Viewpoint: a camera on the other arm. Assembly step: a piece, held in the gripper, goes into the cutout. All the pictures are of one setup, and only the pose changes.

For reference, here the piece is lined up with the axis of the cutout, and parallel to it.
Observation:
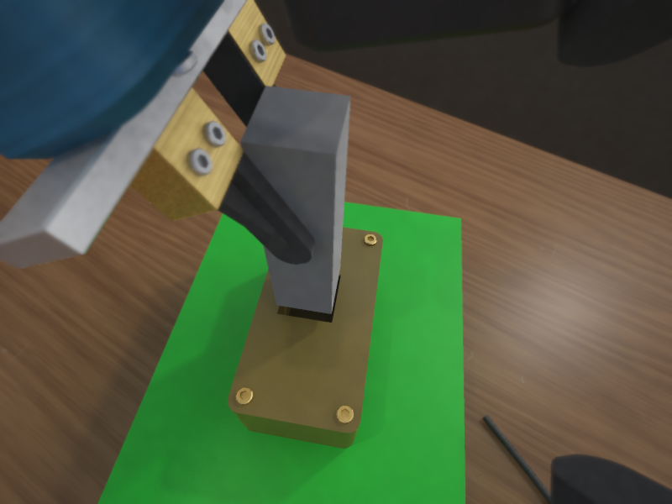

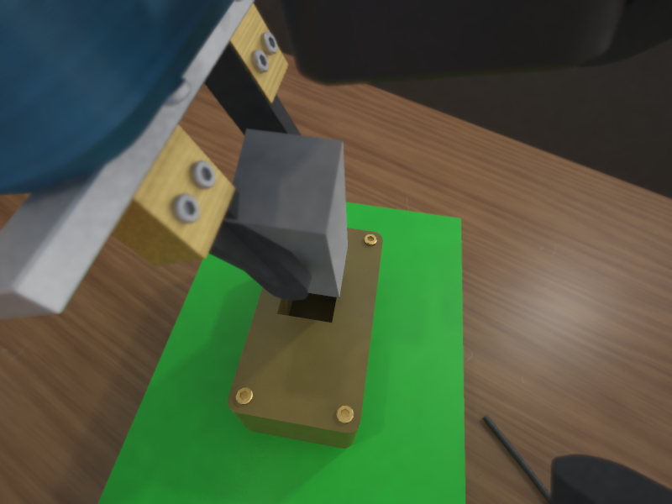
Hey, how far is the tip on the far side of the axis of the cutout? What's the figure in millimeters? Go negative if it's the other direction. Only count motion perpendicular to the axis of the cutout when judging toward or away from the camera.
6.4
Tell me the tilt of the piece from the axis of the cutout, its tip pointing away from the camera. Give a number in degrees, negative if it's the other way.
18

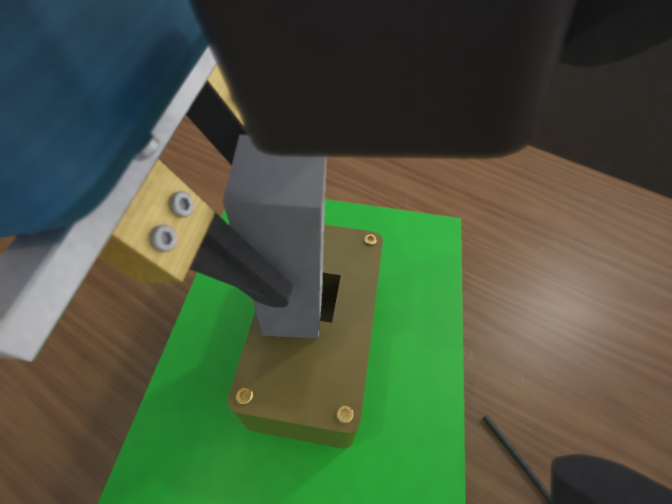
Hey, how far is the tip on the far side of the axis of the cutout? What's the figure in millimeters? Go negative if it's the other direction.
-7.2
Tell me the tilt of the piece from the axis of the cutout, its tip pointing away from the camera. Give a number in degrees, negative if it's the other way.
2

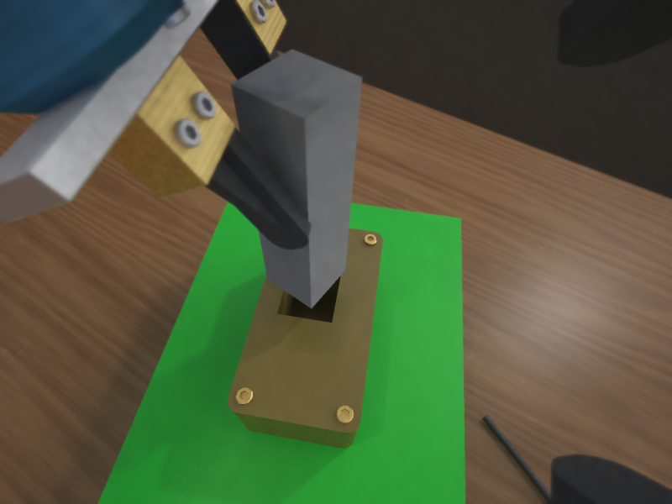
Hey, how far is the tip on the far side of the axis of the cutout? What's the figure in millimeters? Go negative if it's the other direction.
1.6
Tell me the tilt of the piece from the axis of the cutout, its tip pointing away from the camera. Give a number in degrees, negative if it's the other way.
-3

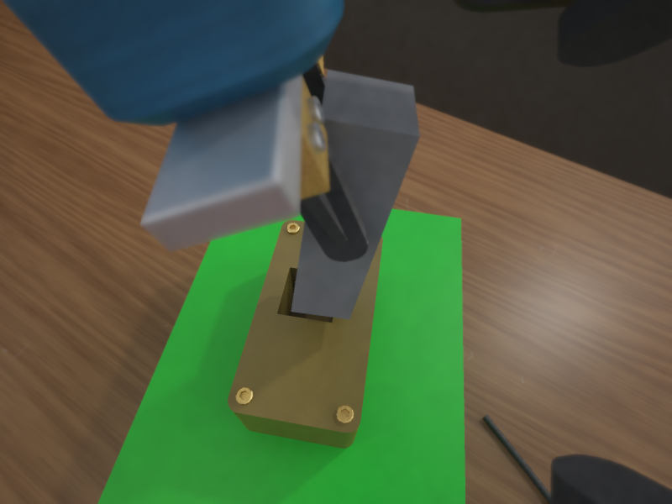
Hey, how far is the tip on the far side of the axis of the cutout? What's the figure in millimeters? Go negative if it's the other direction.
-5.4
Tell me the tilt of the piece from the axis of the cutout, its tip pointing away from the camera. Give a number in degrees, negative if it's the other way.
-4

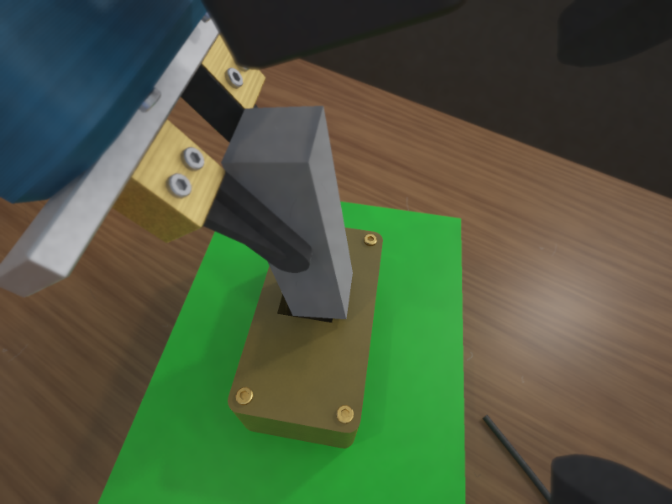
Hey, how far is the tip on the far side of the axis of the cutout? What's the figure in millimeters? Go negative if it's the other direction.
-1.3
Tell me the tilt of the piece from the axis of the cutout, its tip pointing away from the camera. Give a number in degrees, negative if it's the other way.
-2

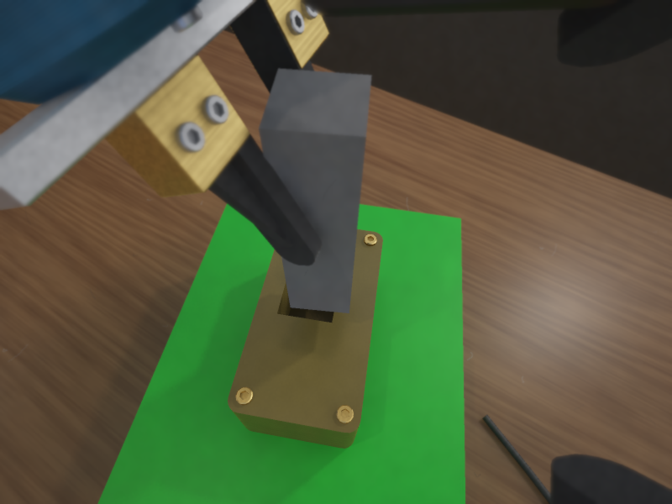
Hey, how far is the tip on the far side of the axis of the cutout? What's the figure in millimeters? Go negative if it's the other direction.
-4.0
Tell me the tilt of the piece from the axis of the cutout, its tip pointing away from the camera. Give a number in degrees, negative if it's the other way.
0
